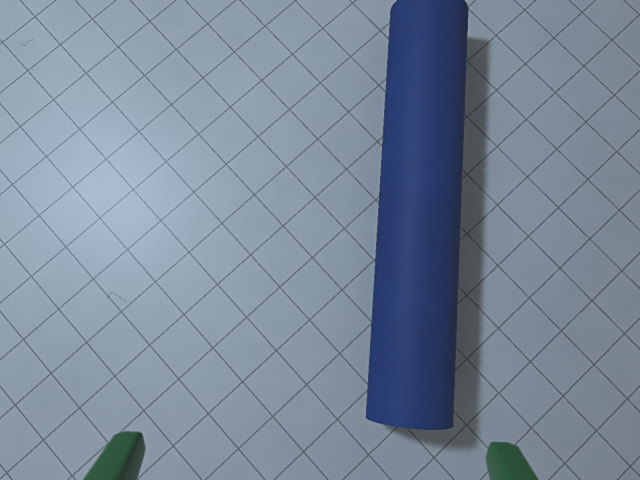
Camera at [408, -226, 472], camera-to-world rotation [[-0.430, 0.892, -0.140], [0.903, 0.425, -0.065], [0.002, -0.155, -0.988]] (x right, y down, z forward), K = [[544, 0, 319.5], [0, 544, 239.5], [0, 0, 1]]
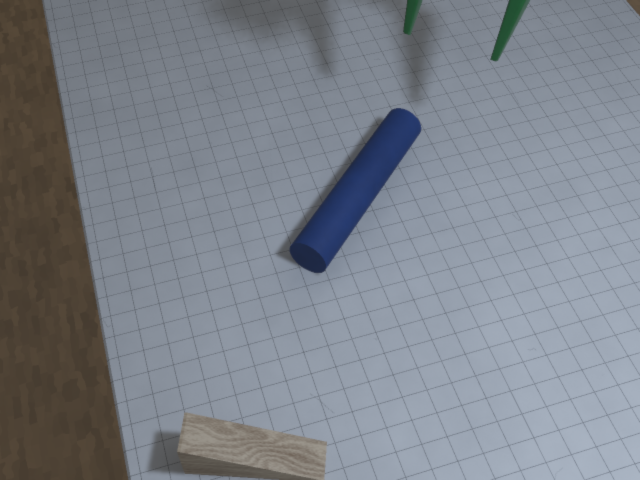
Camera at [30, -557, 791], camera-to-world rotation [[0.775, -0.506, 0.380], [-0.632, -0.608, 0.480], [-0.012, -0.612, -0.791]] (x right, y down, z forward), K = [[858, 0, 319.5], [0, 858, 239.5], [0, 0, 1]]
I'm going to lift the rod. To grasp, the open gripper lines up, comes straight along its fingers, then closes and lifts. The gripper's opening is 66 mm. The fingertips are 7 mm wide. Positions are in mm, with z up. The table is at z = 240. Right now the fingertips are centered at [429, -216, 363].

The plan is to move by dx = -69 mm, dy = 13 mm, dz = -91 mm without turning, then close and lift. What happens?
It slips out of the fingers as they lift.
